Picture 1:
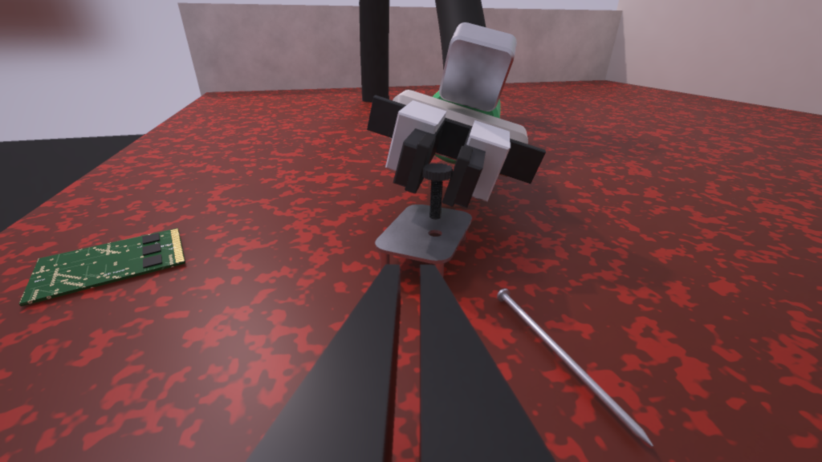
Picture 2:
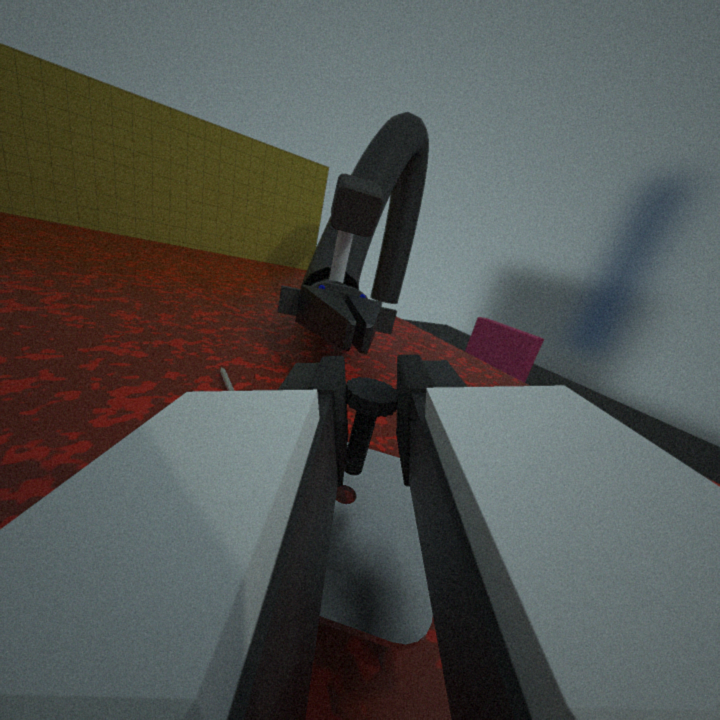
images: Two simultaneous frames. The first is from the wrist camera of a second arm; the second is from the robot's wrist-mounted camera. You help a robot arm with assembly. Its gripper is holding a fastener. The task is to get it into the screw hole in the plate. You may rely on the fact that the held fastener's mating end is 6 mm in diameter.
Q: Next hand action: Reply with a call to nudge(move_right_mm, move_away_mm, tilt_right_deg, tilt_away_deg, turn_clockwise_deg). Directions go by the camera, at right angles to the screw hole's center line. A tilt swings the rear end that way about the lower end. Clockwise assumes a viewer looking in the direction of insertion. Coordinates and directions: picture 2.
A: nudge(-0.3, -0.3, 0, 0, 0)
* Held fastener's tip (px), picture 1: (435, 217)
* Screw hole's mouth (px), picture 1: (435, 233)
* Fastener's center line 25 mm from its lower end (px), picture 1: (437, 170)
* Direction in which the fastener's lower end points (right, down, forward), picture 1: [0.00, 0.87, 0.49]
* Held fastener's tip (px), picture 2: (352, 468)
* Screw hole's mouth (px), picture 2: (344, 494)
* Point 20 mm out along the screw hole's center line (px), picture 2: (359, 438)
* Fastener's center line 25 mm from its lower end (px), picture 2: (372, 392)
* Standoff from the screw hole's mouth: 9 mm
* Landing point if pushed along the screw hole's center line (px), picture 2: (345, 493)
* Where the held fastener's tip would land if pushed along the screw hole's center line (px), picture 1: (434, 233)
